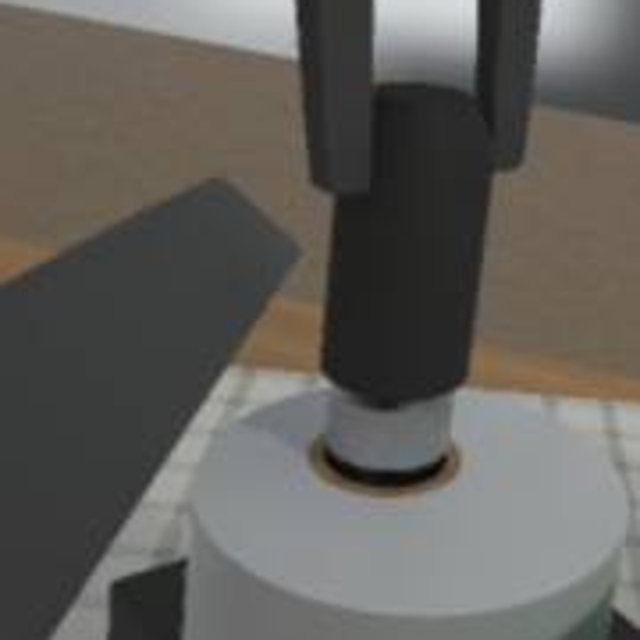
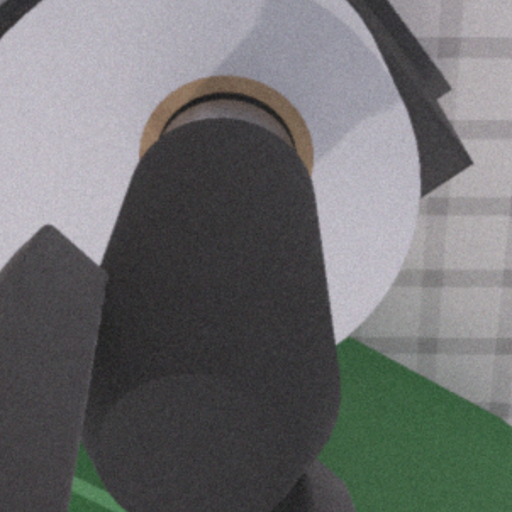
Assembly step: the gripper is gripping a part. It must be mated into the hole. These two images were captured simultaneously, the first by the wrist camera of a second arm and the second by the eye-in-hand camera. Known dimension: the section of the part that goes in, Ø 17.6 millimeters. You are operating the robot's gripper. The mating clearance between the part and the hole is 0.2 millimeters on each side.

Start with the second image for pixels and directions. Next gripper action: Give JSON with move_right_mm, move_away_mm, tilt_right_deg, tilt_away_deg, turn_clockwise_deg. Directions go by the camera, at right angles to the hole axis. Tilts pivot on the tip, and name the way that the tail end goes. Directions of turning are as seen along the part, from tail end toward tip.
{"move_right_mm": 0.0, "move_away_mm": 0.0, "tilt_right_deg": 0, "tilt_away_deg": 0, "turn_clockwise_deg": 0}
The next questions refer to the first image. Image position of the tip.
(386, 454)
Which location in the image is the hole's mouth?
(386, 455)
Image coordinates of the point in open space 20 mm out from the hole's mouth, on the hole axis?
(399, 329)
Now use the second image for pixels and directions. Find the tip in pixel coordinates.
(226, 159)
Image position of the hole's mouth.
(226, 158)
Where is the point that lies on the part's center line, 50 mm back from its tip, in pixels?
(199, 417)
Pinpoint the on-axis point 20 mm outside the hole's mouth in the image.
(218, 230)
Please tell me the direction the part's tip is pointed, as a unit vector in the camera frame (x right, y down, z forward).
[0.03, -0.33, 0.94]
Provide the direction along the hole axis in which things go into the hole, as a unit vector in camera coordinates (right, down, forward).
[0.04, -0.34, 0.94]
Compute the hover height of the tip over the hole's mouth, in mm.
0.2 mm
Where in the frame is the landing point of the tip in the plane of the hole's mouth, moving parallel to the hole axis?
(226, 158)
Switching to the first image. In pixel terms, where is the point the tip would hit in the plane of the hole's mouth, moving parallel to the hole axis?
(385, 455)
